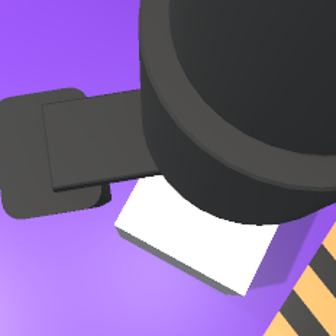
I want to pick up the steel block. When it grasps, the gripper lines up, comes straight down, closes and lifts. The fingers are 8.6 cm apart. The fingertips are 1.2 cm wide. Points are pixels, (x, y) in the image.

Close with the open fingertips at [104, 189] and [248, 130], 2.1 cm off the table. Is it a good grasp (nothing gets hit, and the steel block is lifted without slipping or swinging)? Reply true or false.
false
